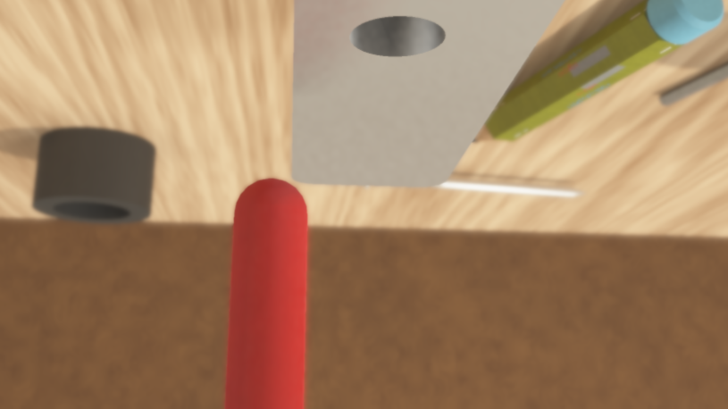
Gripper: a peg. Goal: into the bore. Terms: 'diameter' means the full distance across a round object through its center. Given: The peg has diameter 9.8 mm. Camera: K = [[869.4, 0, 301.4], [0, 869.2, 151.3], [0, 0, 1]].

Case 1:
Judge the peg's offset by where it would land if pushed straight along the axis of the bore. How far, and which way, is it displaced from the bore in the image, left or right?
14.4 mm left

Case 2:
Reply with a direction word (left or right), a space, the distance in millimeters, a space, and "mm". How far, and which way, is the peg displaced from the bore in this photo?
left 14.4 mm

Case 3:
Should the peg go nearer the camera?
Yes

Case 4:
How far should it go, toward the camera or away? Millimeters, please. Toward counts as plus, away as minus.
+27.5 mm
